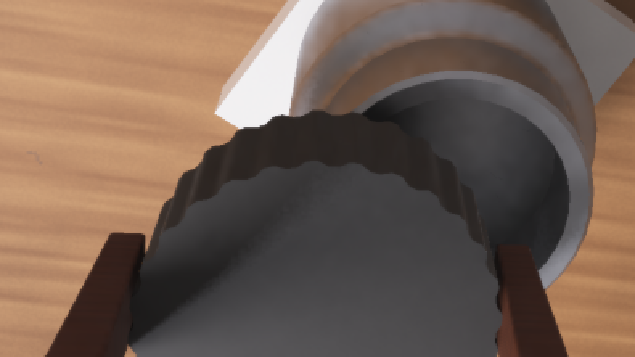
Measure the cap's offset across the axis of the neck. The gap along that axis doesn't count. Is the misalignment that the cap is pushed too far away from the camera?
Yes
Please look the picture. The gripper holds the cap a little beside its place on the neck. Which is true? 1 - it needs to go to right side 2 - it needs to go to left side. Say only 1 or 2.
1
